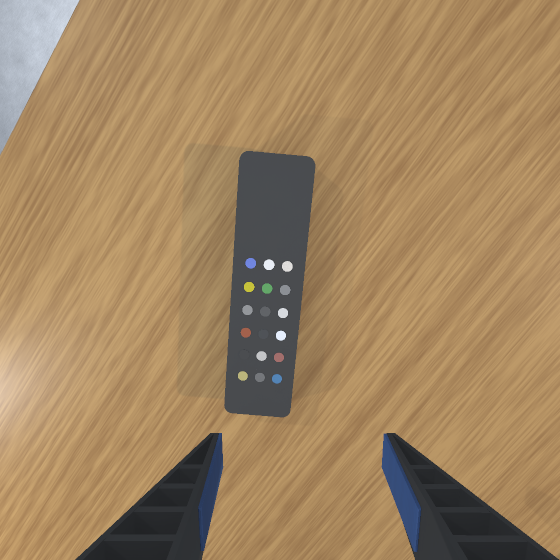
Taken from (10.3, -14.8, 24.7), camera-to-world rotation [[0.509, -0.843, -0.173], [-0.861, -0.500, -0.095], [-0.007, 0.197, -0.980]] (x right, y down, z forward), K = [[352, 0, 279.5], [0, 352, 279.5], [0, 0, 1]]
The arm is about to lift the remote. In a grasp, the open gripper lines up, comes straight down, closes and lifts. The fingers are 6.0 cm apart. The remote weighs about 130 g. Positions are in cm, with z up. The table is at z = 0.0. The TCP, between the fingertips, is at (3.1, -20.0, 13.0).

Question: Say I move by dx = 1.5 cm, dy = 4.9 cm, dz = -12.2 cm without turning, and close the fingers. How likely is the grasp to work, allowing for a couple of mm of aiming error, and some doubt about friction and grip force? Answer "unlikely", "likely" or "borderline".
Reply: unlikely

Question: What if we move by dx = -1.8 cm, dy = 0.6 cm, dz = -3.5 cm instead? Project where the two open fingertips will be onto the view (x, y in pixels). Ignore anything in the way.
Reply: (205, 425) and (330, 425)

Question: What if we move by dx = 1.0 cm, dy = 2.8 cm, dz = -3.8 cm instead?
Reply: (193, 353) and (321, 353)

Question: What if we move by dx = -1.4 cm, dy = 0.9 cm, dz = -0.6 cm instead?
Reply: (188, 456) and (339, 456)

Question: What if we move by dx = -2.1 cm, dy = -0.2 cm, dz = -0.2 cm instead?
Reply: (202, 490) and (355, 490)

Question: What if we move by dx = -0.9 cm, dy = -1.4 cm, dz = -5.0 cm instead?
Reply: (254, 410) and (369, 410)

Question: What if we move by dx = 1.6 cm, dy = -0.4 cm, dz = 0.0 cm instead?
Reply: (252, 422) and (414, 422)

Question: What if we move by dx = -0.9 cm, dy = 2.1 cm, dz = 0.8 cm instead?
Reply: (154, 456) and (324, 457)

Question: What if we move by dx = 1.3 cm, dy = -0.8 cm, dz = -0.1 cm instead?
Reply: (259, 432) and (419, 432)
